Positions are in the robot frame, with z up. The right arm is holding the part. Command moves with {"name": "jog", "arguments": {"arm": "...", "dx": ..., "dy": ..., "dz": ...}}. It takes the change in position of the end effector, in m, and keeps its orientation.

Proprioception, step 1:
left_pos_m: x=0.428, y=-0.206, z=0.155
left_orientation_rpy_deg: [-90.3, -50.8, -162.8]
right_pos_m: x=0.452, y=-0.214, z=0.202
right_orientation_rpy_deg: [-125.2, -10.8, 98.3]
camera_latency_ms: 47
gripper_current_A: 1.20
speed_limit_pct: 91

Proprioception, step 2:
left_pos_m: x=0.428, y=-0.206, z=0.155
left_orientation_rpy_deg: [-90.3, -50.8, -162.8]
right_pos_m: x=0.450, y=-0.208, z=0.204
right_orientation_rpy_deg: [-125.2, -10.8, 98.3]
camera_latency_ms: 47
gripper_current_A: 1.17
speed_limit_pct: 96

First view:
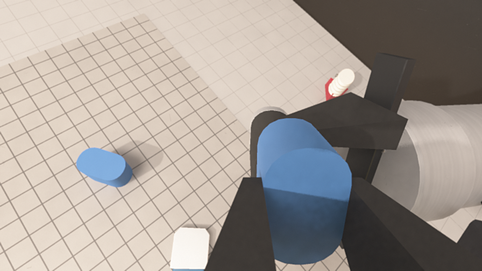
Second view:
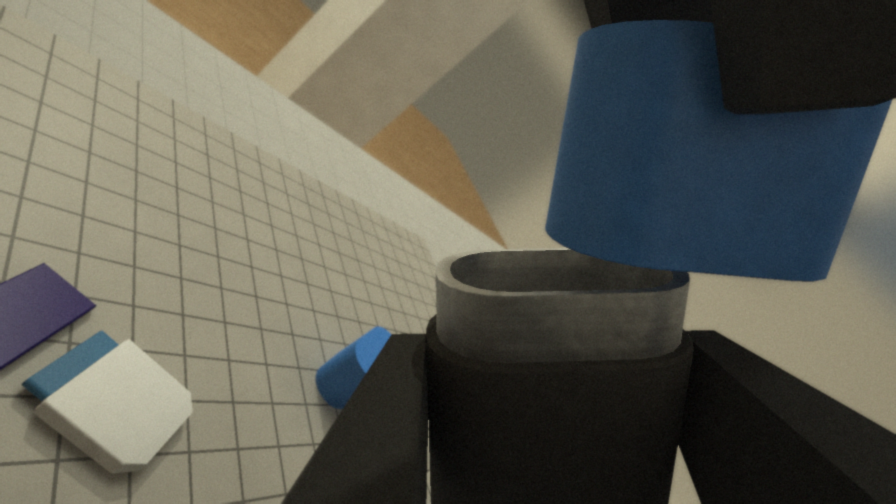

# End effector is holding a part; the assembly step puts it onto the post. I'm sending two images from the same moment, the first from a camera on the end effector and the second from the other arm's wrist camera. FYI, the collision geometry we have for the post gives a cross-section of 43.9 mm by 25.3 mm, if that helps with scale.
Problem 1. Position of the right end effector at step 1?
x=0.452, y=-0.214, z=0.202
